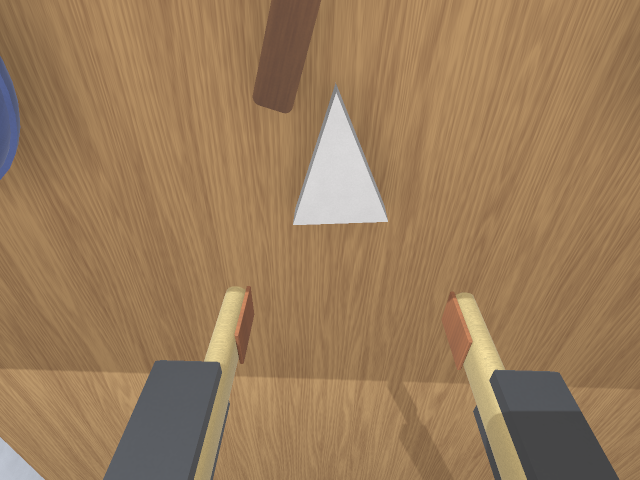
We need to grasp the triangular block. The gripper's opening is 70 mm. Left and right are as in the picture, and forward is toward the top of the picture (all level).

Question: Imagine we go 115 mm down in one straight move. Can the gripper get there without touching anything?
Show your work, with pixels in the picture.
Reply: Path of the gripper's tip: (348, 302) to (341, 164)
Height above the table: 109 mm to -6 mm
After 110 mm, a finger hits the table at (403, 159).
Answer: No.
